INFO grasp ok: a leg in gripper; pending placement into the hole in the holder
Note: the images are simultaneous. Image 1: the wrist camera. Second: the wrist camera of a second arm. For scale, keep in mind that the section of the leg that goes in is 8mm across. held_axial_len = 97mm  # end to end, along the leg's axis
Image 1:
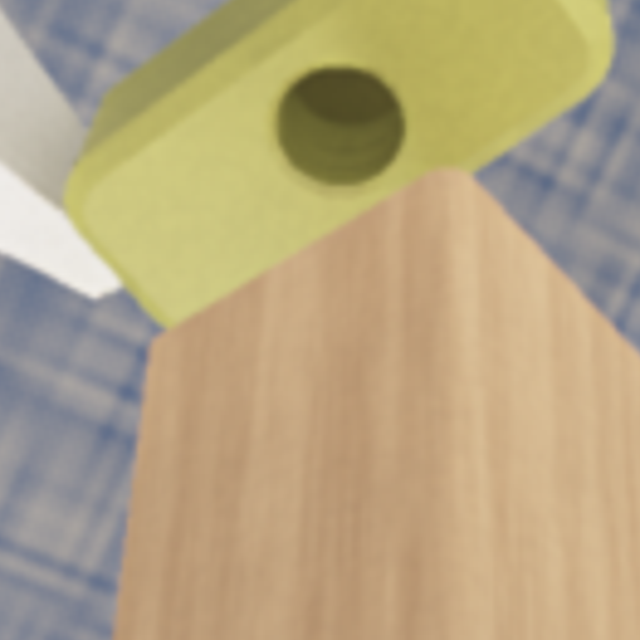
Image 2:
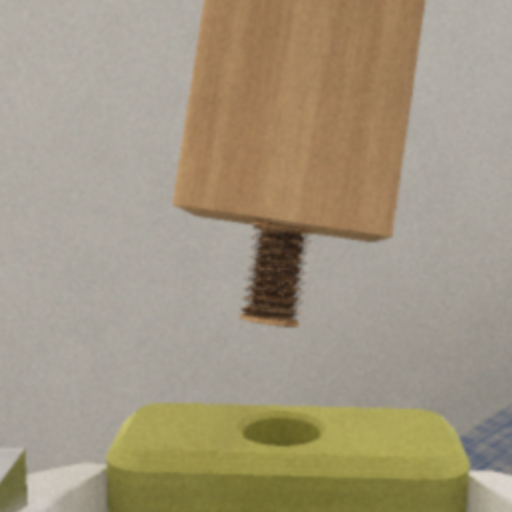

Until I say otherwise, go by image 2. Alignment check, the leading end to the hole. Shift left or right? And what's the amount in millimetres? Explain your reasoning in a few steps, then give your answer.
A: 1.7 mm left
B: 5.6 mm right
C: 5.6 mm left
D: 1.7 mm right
Leading end at [268, 322], hole at [281, 427]
Gap along the axis ≈ 11.1 mm
Pushed straight in, it lands at [267, 406]
Its miss has a component of 14.0 px left
Scale that way ≈ 8.02 px/mm
Offset = 14.0 / 8.02 = 1.7 mm
Final answer: D
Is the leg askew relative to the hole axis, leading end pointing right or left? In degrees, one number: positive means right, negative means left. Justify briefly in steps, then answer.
Leading end at [268, 322]
30 mm back along its center line: [303, 86]
If it were straight, that would be at [272, 78]
The difference has a component of 32.3 px right
At about 8.21 px/mm, that's 32.3 / 8.21 = 3.9 mm
Its back end leans asin(3.9 / 30) = 7° that way, so its leading end points left
Final answer: -7
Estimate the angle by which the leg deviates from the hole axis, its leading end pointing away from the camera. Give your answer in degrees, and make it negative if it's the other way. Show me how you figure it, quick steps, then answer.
If it were straight, the leg would be seen about 74° from end-on
It's seen about 86° from end-on
Its back end leans 86 - 74 = 12° farther from the camera, so its leading end points closer to the camera
Final answer: -12
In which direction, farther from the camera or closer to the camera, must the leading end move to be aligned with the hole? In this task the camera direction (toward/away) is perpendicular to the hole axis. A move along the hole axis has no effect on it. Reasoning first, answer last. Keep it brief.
Image 2: leading end at [268, 322], hole at [281, 427]
Image 1: leading end at [414, 252], hole at [339, 130]
Let g be the gap along the axis, d the offset away from image 2's camera, and s the offset to the right in image 2
s ≈ -1.7 mm
In image 2 it looks 13.0 mm out along the axis: 0.92 g + 0.39 d = 13.0
In image 1 it looks 6.4 mm across the axis (right is positive): 0.75 d - 0.66 s = 6.4
Solving: g = 11.1 mm, d = 7.0 mm
Final answer: Closer
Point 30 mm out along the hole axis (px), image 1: [308, 324]
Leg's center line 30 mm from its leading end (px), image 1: [411, 582]
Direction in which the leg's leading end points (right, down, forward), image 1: [0.03, -0.69, 0.73]
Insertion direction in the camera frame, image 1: [0.06, -0.49, 0.87]
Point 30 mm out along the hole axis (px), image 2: [285, 178]
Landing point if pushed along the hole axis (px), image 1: [418, 185]
